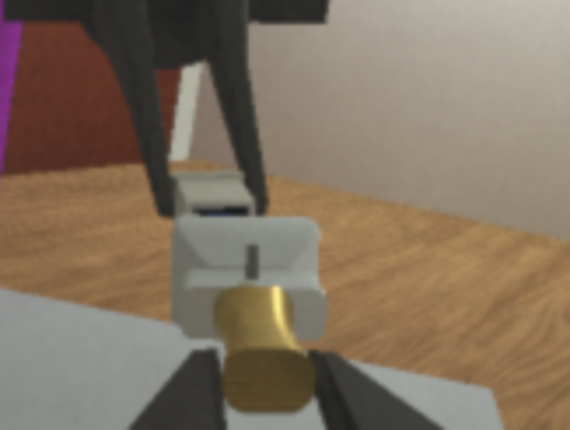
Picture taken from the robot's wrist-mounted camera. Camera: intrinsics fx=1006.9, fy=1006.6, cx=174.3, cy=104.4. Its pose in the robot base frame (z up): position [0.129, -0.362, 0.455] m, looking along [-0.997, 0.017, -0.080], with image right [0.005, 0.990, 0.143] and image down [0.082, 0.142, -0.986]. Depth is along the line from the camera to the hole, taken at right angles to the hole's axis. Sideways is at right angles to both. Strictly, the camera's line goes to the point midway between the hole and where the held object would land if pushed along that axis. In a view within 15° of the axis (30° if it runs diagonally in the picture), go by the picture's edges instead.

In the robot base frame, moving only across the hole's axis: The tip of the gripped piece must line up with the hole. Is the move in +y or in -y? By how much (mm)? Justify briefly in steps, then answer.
Move right ≈ -2.4 mm, along [-0.04, 0.80, 0.59]
Move away from the camera ≈ -1.2 mm, along [-0.15, 0.58, -0.80]
y: -2.4 × 0.8 + -1.2 × 0.58 = -2.6 mm
Answer: 2.6 mm -y
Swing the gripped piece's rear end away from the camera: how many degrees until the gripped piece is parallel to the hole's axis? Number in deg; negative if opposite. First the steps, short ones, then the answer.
Tip at (234, 228)
50 mm back along its center line: (250, 300)
If it were straight, that would be at (280, 310)
The difference has a component of 21.8 px towards the camera
At about 4.81 px/mm, that's 21.8 / 4.81 = 4.5 mm
Its rear end leans asin(4.5 / 50) = 5° that way, so its tip points away from the camera
Answer: 5
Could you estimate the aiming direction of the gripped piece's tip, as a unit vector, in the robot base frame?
[-1.00, -0.01, 0.07]
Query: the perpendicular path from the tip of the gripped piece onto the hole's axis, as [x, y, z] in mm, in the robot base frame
[0.3, -2.6, -0.5]
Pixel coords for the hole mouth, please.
(220, 222)
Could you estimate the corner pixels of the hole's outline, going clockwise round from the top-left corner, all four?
(194, 209), (247, 208), (246, 235), (193, 236)
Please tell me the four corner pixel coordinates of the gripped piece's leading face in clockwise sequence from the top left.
(209, 215), (260, 216), (259, 241), (208, 240)
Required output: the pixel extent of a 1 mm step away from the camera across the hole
3.9
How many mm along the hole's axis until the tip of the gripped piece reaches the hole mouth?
5.0 mm
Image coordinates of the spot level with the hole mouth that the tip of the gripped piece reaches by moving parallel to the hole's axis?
(231, 222)
